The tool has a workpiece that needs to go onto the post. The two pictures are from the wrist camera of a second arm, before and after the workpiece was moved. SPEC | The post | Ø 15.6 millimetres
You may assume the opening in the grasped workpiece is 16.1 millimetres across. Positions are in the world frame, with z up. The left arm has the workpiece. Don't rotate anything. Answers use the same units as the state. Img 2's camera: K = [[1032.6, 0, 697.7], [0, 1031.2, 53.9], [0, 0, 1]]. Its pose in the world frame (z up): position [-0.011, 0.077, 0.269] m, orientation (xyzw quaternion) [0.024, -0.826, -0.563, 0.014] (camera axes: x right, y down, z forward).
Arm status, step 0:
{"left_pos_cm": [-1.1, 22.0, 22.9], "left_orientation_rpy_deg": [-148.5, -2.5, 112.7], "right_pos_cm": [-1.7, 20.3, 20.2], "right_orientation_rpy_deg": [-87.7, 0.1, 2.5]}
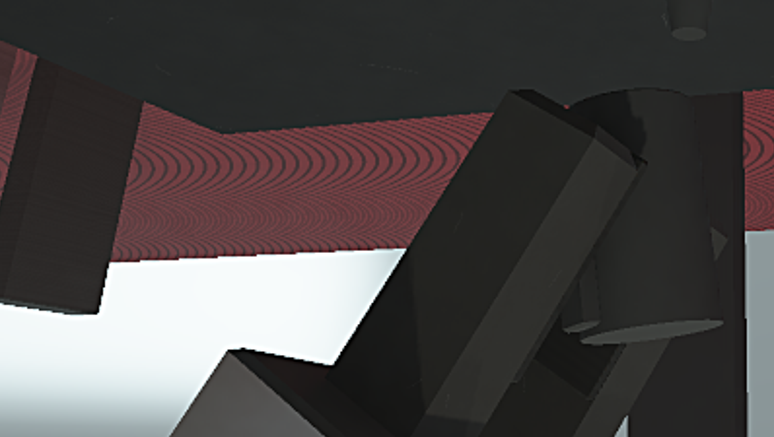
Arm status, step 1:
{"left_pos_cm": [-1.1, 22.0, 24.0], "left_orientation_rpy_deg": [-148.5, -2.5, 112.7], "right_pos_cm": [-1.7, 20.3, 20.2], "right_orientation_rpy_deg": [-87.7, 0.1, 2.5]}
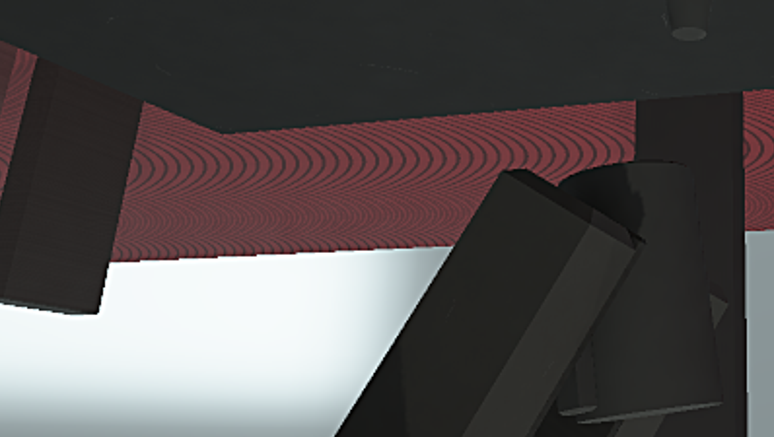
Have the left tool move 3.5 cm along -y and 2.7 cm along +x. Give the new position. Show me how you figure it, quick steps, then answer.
Now at [-1.1, 22.0, 24.0]
Move by [2.7, -3.5, 0.0]
x: -1.1 + 2.7 = 1.6
y: 22.0 - 3.5 = 18.5
z: 24.0 + 0.0 = 24.0
So: [1.6, 18.5, 24.0]

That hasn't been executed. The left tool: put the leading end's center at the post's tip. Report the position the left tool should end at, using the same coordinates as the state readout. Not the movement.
[-1.9, 20.6, 22.3]

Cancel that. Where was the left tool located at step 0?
[-1.1, 22.0, 22.9]
